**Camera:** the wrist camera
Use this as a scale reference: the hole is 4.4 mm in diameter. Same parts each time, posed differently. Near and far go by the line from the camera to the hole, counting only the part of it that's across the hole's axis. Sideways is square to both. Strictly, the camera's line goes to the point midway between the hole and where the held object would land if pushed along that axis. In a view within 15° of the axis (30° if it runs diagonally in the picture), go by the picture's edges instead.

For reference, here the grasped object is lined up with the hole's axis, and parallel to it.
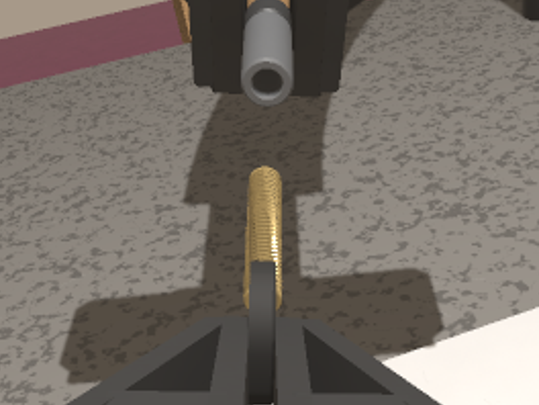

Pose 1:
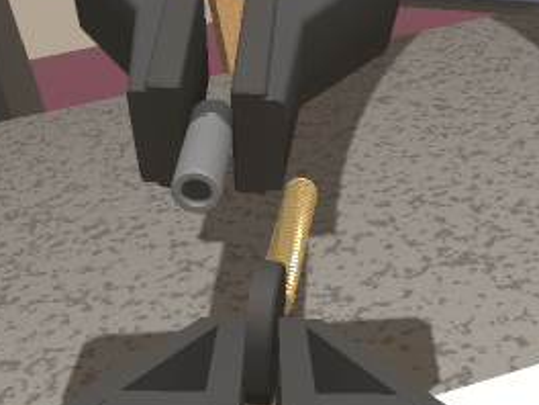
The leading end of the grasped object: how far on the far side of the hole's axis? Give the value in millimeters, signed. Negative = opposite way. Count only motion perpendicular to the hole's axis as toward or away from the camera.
-14.3
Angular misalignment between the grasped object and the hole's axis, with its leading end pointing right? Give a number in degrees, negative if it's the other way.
5
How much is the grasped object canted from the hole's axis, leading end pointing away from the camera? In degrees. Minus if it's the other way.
1
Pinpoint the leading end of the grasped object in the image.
(301, 191)
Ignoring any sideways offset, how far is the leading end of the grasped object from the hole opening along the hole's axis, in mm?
17.1 mm

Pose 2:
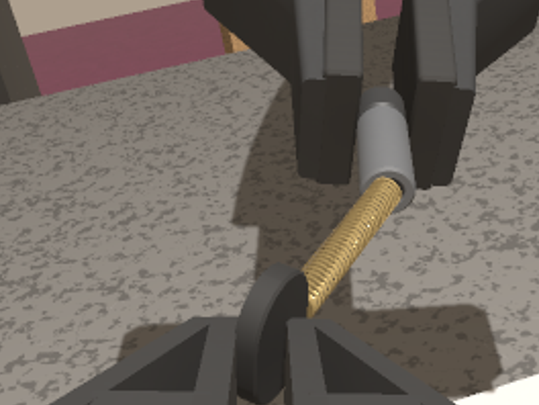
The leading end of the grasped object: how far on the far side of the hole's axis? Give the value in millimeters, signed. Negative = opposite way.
-7.2
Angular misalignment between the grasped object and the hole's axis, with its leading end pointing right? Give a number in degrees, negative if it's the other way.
27
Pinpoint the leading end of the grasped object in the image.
(386, 191)
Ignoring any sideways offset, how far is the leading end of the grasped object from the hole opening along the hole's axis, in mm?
10.3 mm

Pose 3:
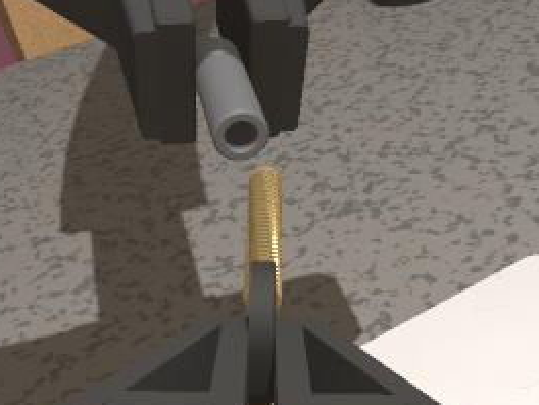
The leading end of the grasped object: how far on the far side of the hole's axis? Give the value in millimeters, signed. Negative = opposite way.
-0.4
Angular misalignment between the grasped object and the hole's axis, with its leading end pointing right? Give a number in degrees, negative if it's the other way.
11
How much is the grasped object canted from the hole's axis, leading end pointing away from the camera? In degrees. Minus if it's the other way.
4
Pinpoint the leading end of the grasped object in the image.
(265, 180)
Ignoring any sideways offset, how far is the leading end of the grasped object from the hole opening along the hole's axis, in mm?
11.7 mm

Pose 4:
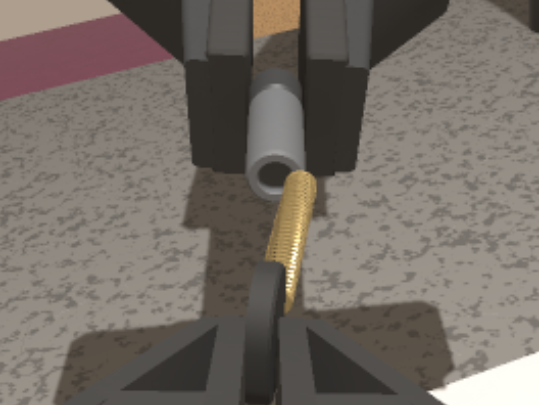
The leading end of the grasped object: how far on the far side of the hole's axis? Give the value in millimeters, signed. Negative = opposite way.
-1.2
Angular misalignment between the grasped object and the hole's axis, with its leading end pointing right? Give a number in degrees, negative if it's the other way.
8
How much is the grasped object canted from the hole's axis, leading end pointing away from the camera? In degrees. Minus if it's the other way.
1
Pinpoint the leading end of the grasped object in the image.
(301, 184)
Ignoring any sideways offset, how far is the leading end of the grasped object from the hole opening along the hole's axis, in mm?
3.2 mm

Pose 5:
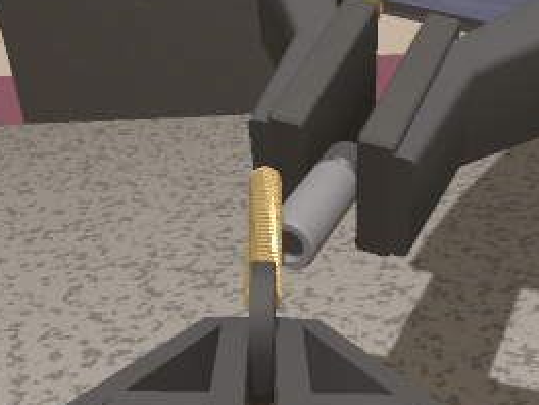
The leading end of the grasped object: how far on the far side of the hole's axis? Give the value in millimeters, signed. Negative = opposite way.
-6.6
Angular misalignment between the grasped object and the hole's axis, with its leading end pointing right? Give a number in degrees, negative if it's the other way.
-21
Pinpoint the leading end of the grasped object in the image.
(265, 180)
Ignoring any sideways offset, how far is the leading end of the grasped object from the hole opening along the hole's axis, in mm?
0.9 mm

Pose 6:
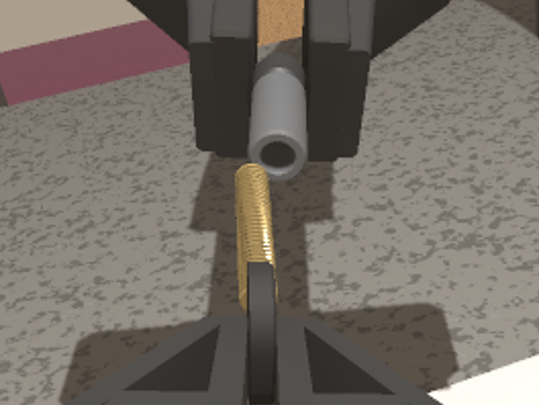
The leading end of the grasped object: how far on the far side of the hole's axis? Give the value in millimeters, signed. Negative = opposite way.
-0.8
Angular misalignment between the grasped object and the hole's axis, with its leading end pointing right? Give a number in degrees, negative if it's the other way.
-4
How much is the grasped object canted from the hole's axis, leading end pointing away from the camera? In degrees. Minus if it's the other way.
-1
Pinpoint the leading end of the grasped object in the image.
(251, 176)
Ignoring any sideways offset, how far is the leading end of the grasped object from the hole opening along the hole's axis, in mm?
6.0 mm

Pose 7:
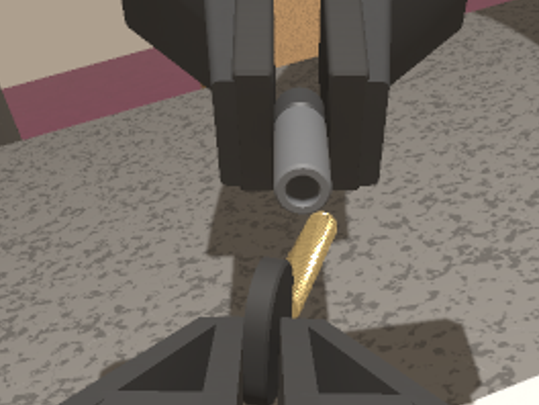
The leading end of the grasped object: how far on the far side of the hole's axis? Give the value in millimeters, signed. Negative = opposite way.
1.8
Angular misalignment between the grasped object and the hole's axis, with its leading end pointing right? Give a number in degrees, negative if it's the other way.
13
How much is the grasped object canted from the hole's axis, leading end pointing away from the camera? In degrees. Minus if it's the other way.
12
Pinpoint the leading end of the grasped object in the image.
(322, 225)
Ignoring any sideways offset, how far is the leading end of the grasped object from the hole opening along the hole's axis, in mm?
5.5 mm
